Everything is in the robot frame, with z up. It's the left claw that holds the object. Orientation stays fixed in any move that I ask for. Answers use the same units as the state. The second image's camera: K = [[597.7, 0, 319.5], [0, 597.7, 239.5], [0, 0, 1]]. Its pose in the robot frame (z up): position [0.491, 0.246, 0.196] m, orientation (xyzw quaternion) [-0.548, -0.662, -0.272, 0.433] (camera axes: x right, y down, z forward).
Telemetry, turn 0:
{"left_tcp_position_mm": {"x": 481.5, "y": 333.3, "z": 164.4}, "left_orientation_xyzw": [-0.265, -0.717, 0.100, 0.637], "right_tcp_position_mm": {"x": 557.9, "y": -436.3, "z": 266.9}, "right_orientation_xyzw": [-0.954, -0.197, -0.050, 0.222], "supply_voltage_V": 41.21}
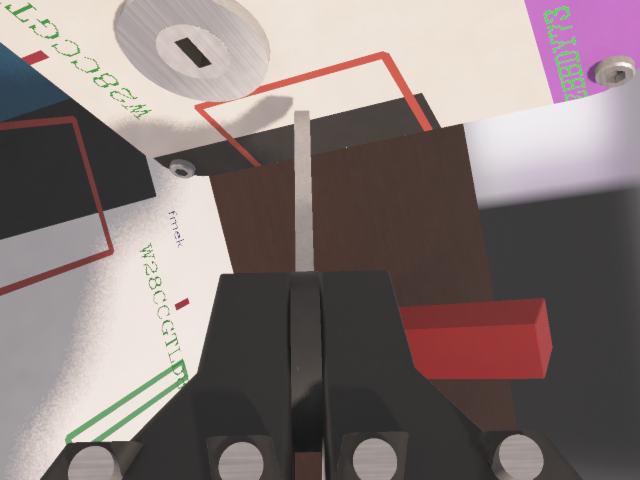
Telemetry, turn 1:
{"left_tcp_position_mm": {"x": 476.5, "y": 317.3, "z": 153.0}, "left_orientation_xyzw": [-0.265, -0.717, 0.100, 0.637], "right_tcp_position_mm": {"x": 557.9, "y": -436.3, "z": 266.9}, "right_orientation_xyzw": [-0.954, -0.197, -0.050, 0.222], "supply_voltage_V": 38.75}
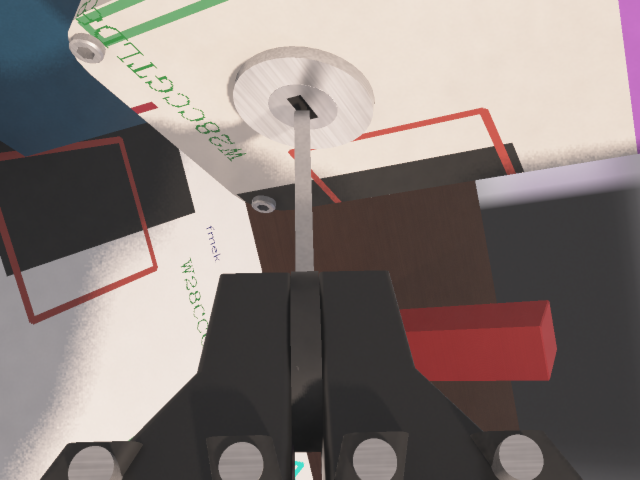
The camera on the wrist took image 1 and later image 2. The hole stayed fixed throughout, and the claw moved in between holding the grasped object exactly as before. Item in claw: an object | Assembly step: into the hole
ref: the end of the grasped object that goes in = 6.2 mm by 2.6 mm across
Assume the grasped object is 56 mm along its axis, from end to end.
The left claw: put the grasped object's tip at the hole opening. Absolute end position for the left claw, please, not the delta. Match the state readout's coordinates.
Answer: {"x": 475.2, "y": 317.6, "z": 153.0}

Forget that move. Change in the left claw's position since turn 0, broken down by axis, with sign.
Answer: {"x": -5.0, "y": -16.0, "z": -11.4}

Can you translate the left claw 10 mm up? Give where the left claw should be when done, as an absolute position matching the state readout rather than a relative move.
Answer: {"x": 476.5, "y": 317.3, "z": 163.0}
